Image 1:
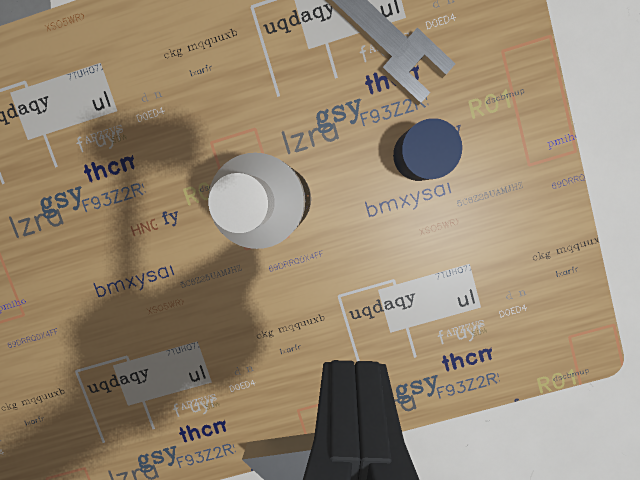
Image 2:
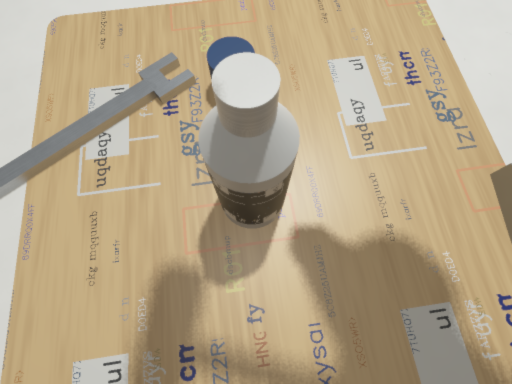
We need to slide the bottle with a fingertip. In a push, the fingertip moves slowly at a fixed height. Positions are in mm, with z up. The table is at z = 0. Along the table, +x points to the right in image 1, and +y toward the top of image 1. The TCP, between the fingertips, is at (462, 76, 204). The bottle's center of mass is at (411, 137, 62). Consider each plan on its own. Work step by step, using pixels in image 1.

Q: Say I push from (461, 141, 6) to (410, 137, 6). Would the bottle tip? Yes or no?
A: Center of mass: (267, 200)
Path: (337, 193) to (276, 198)
The push is 6 mm up, and the edge of the base is 28 mm past the center of mass.
Tipping takes table friction over about 4.7, and most tables have less.
Answer: No

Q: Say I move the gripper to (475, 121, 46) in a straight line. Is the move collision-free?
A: Path of the gripper's tip: (352, 386) to (357, 221)
Height above the table: 204 mm to 46 mm
Nothing is in the way.
Answer: Yes
